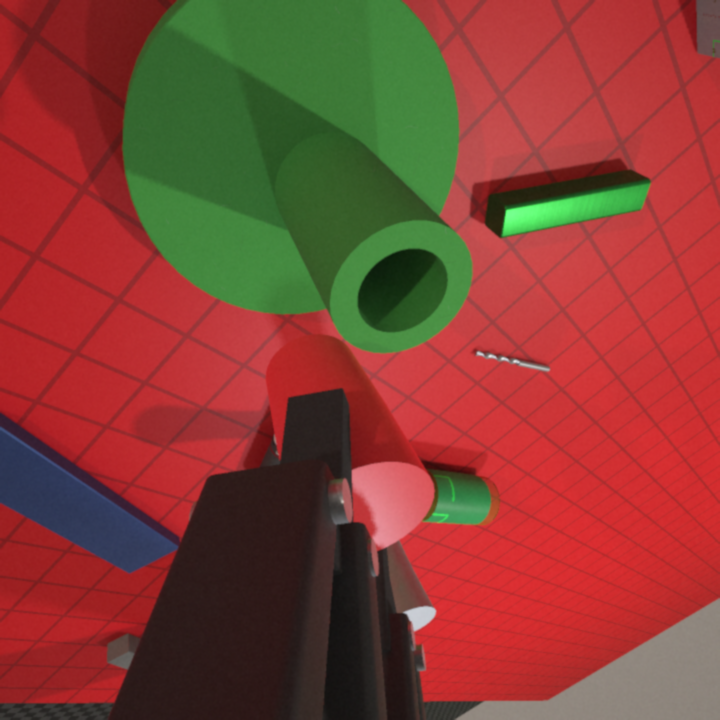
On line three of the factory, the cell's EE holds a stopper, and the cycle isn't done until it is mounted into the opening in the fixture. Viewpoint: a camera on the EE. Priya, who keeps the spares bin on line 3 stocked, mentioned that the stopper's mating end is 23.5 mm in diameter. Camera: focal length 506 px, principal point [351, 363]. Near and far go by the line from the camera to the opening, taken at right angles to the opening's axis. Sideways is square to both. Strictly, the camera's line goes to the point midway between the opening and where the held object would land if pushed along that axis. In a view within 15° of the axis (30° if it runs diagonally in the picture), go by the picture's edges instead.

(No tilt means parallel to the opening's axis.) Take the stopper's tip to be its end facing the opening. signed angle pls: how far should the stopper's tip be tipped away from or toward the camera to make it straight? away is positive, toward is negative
-3°
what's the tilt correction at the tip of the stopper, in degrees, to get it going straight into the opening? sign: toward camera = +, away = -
+3°
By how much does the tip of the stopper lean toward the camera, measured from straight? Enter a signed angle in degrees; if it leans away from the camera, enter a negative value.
-3°
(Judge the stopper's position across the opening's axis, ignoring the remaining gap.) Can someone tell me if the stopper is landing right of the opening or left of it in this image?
It's landing left of it.
